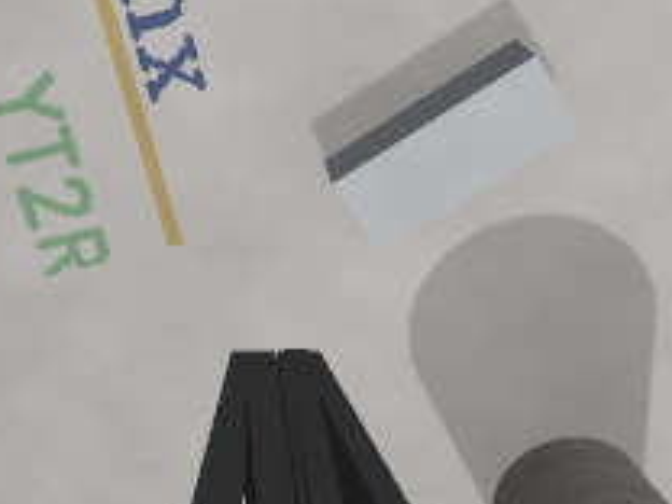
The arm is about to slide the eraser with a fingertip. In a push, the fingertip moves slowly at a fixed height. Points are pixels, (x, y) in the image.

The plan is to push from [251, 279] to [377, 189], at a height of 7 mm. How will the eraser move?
It slides along with almost no turn.
